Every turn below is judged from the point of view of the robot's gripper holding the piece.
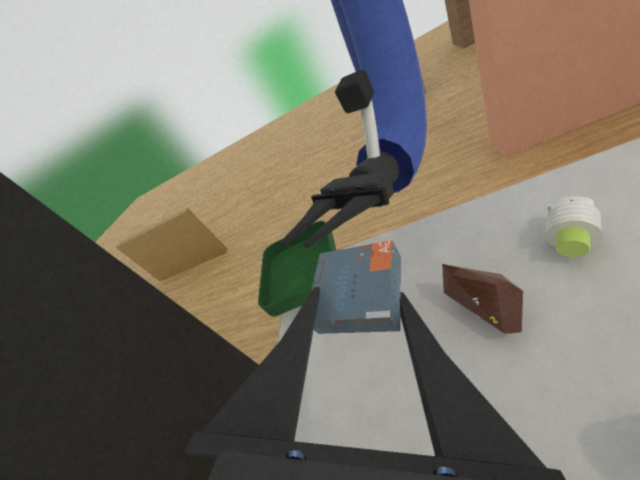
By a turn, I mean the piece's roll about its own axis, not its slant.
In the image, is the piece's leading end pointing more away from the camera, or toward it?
Away
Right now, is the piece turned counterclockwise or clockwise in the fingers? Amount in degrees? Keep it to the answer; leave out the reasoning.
27 degrees counterclockwise
